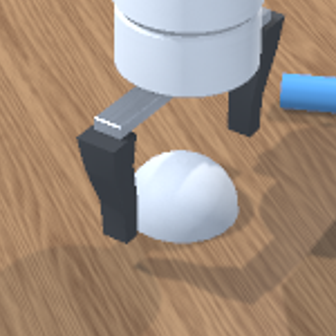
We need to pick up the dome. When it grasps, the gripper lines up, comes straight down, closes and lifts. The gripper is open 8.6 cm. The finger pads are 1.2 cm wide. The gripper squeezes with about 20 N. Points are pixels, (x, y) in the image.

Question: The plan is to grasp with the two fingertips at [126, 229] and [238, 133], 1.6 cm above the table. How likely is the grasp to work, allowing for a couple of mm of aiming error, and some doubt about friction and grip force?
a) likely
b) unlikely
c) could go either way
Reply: b
